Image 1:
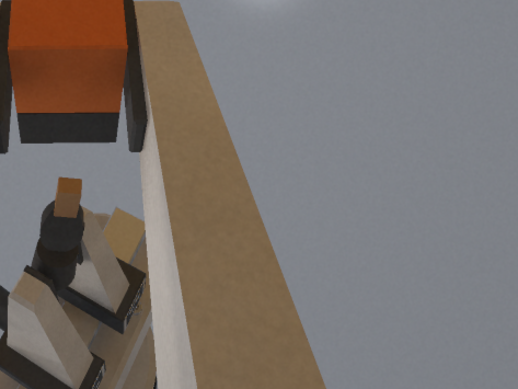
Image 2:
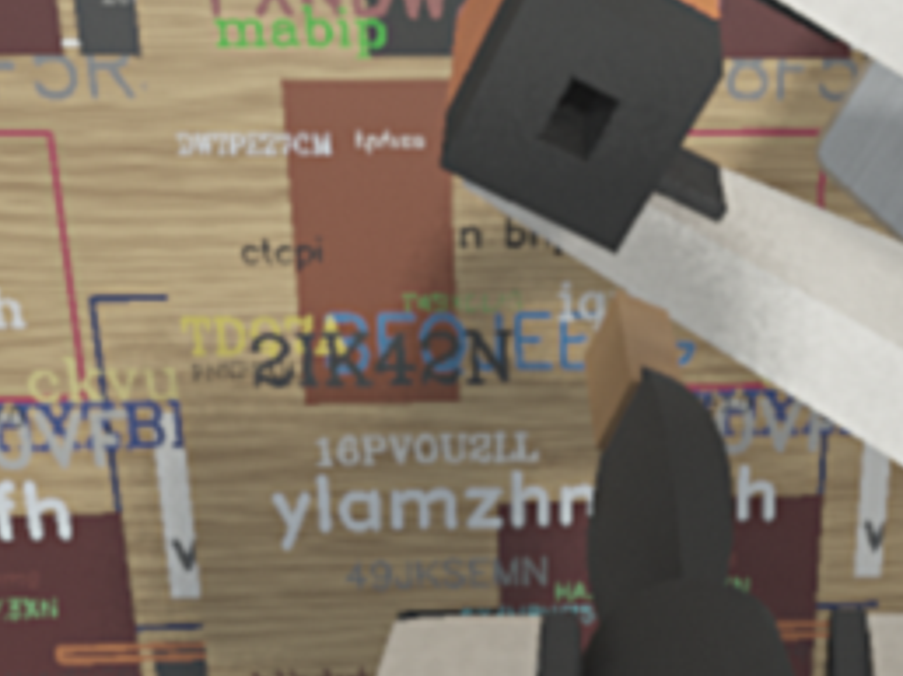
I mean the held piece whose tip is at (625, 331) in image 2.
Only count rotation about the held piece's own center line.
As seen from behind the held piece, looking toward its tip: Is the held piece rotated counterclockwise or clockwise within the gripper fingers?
clockwise

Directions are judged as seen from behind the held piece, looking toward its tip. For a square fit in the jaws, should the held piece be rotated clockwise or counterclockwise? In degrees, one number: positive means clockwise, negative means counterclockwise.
-27

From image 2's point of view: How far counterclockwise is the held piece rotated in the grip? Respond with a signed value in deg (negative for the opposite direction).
-27

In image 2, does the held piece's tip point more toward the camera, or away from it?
away

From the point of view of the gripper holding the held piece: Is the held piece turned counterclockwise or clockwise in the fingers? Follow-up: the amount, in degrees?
clockwise, 27°
